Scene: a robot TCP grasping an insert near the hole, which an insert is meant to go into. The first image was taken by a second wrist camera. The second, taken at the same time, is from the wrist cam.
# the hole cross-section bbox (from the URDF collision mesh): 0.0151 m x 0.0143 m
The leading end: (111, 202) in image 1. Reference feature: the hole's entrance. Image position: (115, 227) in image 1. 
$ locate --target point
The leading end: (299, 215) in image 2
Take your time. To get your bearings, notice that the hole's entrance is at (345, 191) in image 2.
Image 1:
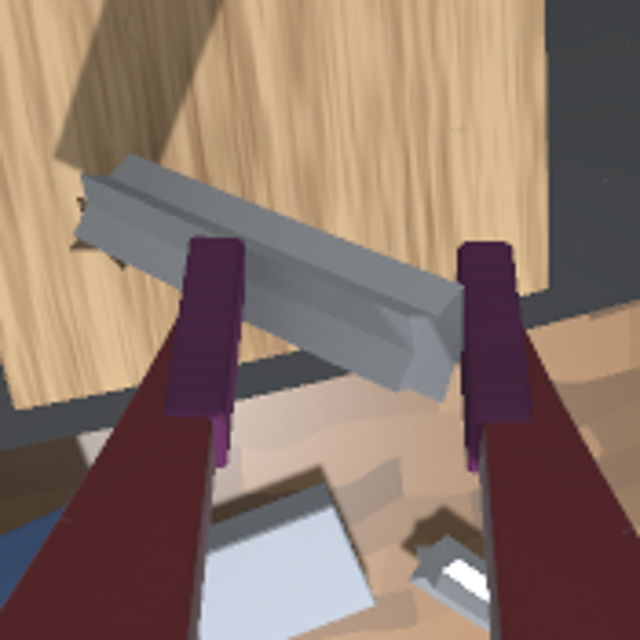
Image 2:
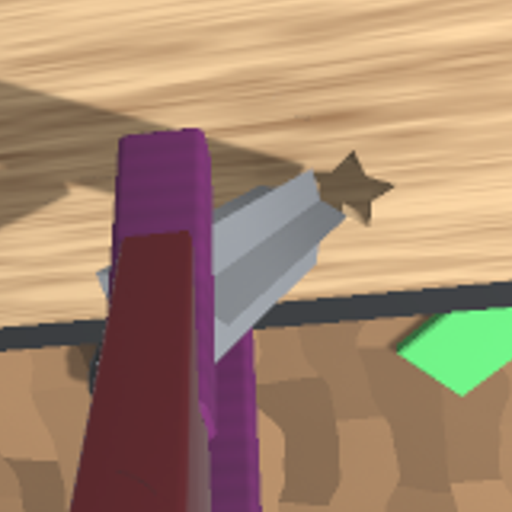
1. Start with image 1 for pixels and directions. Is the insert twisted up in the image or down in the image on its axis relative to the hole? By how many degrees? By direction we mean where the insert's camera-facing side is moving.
up, 5°
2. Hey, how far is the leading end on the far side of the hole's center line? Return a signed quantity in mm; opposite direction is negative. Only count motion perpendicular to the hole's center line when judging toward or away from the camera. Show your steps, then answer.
Image 1: leading end at (111, 202), hole at (115, 227)
Image 2: leading end at (299, 215), hole at (345, 191)
Let g be the gap along the axis, d the offset away from image 1's camera, and s the offset to the right in image 1
s ≈ 0.2 mm
In image 1 it looks -3.5 mm out along the axis: 0.56 g + 0.83 d = -3.5
In image 2 it looks 3.8 mm out along the axis: 0.61 g - 0.17 d - 0.77 s = 3.8
Solving: g = 4.5 mm, d = -7.2 mm
Final answer: -7.2
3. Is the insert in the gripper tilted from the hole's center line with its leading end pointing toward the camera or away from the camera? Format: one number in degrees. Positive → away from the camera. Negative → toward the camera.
5
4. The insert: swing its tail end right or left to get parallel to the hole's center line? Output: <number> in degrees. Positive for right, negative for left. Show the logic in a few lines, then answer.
Leading end at (111, 202)
50 mm back along its center line: (367, 317)
If it were straight, that would be at (172, 437)
The difference has a component of 221.8 px right
At about 8.77 px/mm, that's 221.8 / 8.77 = 25.3 mm
Its tail end leans asin(25.3 / 50) = 30° that way, so its leading end points left
Final answer: -30
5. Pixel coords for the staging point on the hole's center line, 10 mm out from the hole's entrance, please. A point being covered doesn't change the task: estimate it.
(125, 266)
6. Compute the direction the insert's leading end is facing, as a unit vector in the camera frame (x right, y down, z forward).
[-0.72, -0.14, 0.68]
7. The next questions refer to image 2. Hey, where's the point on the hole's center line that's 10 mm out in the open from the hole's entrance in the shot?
(346, 234)
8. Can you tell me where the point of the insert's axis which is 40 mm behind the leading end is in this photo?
(220, 273)
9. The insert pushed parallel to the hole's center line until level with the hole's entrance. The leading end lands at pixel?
(300, 196)
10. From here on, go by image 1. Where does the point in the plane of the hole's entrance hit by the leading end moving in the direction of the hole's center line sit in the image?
(107, 186)
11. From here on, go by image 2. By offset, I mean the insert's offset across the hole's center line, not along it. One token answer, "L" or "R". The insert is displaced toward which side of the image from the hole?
L
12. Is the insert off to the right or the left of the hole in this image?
The left
